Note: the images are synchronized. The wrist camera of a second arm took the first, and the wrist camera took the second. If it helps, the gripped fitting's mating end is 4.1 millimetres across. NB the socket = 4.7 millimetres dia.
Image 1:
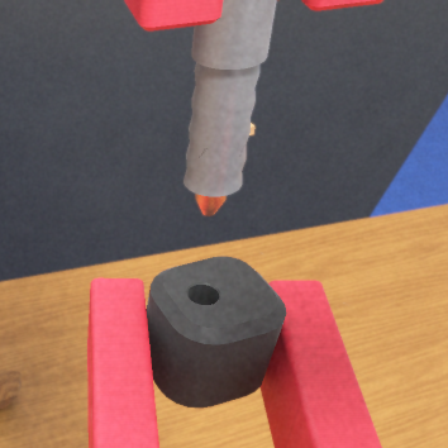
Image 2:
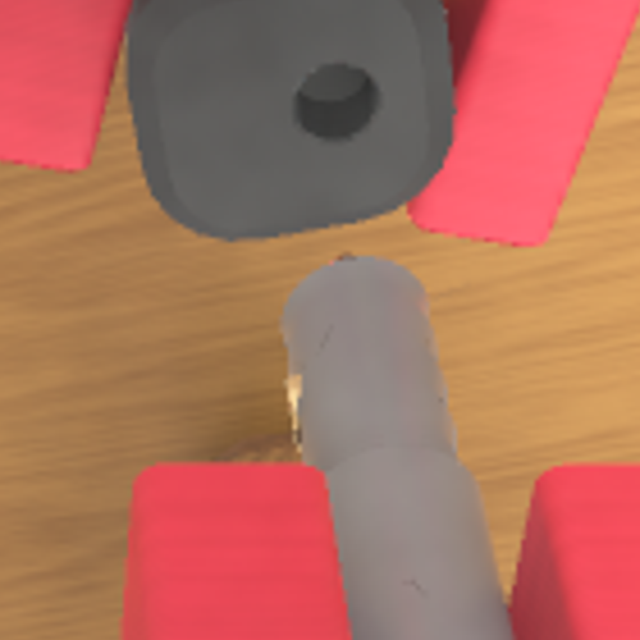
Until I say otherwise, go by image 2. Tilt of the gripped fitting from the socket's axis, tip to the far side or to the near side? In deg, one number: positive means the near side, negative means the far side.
4
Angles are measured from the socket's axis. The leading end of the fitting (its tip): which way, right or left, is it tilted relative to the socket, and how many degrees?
Left, 2°
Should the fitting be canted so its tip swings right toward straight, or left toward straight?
Right
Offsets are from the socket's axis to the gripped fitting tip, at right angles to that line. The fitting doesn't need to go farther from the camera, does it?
No, it doesn't.
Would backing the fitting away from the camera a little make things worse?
Yes
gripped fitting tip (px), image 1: [208, 212]
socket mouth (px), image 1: [203, 293]
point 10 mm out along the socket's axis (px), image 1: [216, 240]
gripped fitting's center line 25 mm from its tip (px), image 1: [231, 32]
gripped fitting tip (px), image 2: [345, 266]
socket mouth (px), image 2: [335, 104]
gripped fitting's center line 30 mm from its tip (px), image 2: [409, 615]
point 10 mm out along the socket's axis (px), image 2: [345, 187]
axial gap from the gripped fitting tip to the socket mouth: 12.0 mm
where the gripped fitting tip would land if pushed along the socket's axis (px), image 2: [334, 164]
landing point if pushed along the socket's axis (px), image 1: [194, 277]
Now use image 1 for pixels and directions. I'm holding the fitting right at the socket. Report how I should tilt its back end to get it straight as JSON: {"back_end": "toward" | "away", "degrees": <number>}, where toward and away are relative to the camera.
{"back_end": "toward", "degrees": 2}
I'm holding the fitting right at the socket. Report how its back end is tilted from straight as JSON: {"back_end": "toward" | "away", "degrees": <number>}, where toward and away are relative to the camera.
{"back_end": "away", "degrees": 2}
